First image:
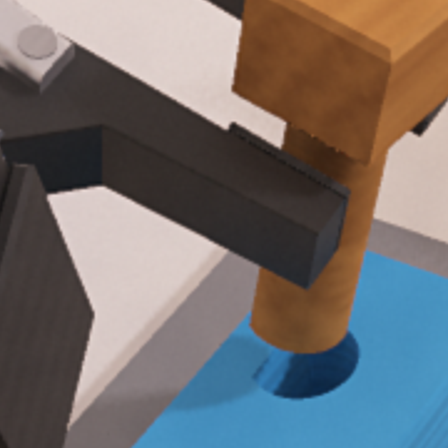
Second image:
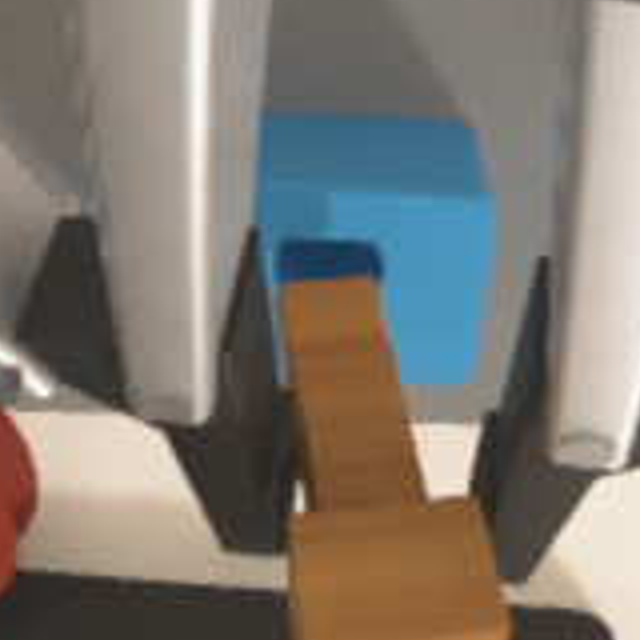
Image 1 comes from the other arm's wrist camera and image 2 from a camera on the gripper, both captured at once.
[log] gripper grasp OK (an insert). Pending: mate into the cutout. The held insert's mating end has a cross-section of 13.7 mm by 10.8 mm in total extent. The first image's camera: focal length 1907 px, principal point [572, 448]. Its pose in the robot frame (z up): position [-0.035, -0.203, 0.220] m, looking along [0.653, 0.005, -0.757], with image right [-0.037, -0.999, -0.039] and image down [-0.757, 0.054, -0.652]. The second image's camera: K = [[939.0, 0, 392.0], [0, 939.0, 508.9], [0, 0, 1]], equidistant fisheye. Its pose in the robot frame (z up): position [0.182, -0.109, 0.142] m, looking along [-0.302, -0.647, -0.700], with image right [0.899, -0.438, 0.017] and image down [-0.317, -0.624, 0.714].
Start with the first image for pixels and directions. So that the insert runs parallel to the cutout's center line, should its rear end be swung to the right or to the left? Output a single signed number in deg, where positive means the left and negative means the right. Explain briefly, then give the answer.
Tip at [297, 317]
30 mm back along its center line: [333, 141]
If it were straight, that would be at [260, 144]
The difference has a component of 71.5 px to the right
At about 8.21 px/mm, that's 71.5 / 8.21 = 8.7 mm
Its rear end leans asin(8.7 / 30) = 17° that way, so its tip points to the left
=> 17
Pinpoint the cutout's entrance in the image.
[304, 358]
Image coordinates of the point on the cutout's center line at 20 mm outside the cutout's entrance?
[281, 251]
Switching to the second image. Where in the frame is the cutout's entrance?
[327, 269]
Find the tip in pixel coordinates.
[326, 301]
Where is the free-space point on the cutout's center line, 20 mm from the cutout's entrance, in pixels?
[321, 355]
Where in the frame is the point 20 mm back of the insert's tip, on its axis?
[350, 423]
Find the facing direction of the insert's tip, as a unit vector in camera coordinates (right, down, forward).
[-0.18, -0.85, 0.50]
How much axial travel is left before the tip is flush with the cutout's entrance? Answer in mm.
7.9 mm
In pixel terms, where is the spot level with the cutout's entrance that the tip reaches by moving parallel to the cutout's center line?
[328, 270]
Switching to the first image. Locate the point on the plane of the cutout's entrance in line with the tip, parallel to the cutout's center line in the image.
[305, 357]
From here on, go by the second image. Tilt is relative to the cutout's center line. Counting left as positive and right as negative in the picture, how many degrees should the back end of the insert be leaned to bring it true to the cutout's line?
11°
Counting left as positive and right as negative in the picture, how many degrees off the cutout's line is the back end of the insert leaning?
-11°
